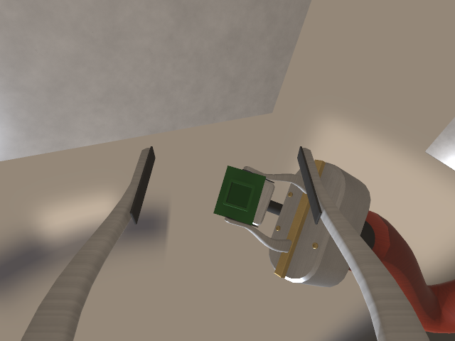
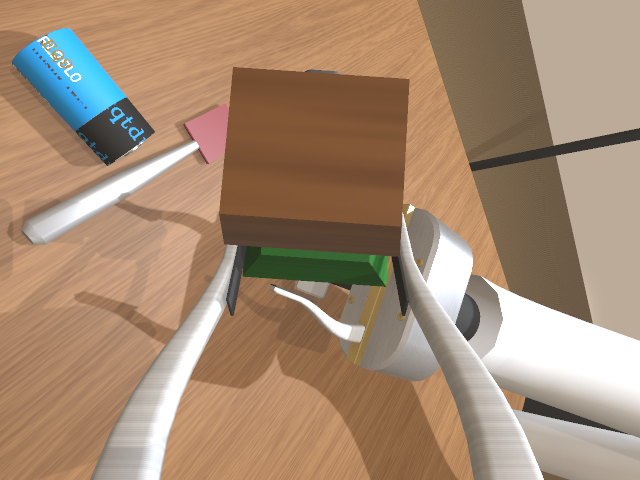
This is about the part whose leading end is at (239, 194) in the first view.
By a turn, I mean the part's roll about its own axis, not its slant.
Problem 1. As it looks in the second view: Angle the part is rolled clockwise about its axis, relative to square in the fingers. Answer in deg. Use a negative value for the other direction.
4
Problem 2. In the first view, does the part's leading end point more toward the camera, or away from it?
Toward
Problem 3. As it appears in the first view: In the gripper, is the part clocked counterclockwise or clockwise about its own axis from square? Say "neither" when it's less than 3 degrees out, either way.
Counterclockwise
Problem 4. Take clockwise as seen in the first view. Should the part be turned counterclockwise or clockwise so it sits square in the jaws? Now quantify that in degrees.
Clockwise, 4 degrees
